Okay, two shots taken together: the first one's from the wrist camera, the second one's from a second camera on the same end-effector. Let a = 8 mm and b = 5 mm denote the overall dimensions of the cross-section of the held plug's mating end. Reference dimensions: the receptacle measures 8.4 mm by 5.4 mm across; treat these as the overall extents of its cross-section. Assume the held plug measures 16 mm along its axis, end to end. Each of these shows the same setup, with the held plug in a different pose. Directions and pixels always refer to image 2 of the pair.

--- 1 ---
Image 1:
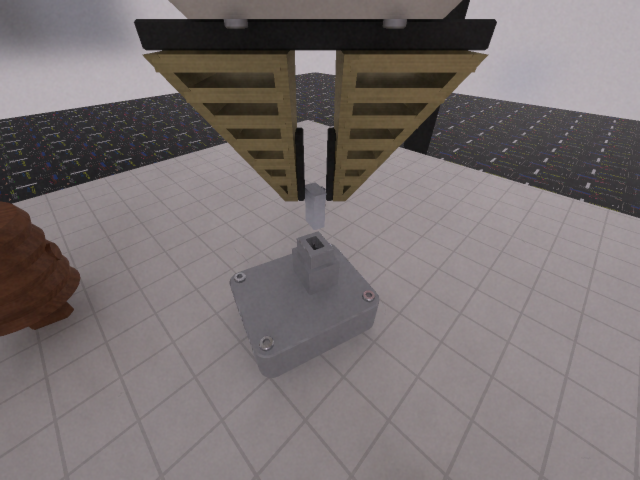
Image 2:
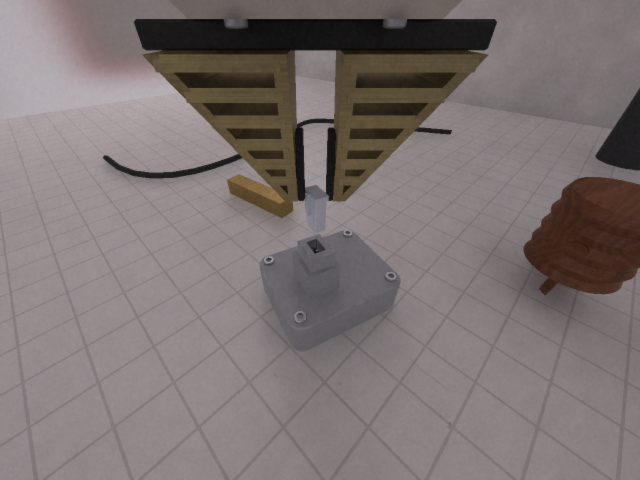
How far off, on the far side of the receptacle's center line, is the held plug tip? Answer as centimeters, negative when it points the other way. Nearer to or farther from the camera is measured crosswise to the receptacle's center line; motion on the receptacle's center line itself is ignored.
0.0

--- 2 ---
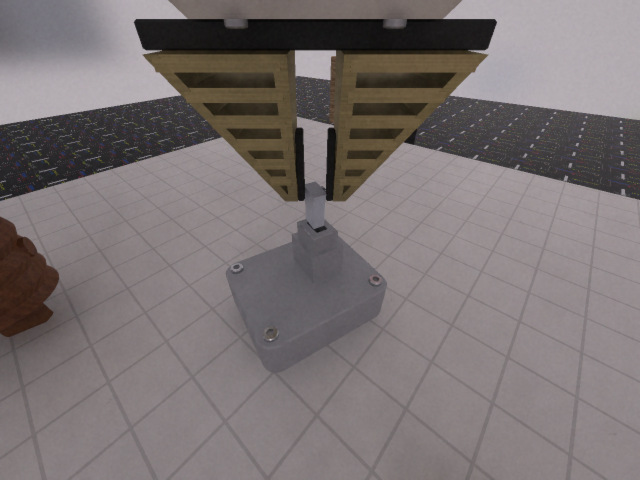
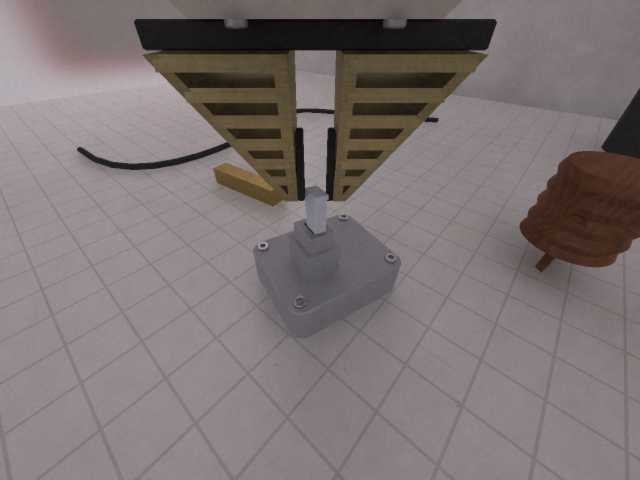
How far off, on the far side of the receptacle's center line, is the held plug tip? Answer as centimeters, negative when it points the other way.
-0.2

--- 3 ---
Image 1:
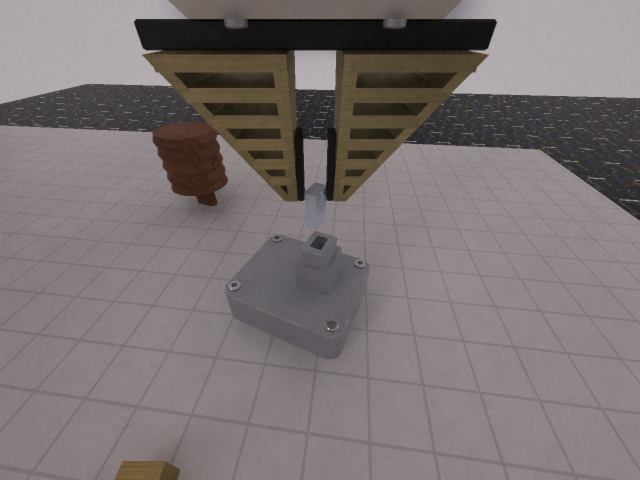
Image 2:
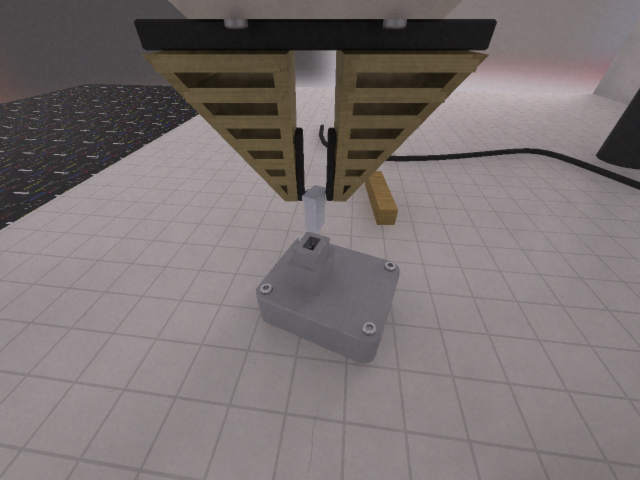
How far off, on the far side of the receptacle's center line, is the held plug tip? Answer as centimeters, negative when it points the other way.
-0.1

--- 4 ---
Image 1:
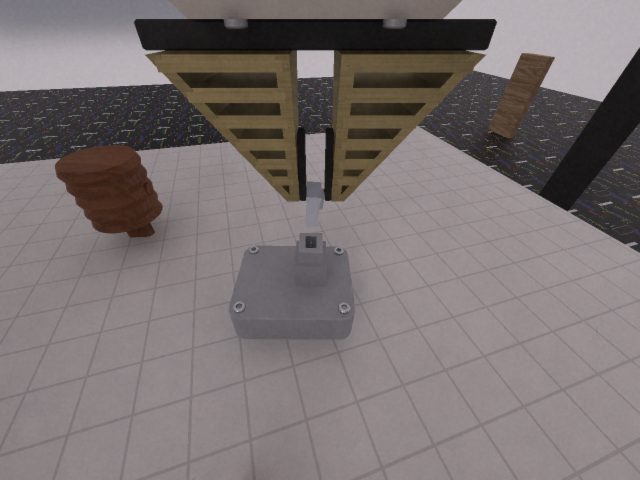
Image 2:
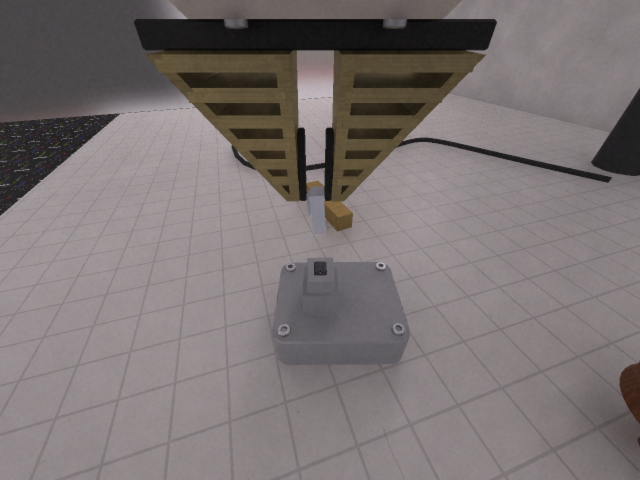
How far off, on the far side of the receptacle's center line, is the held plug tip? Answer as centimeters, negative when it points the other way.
+0.5
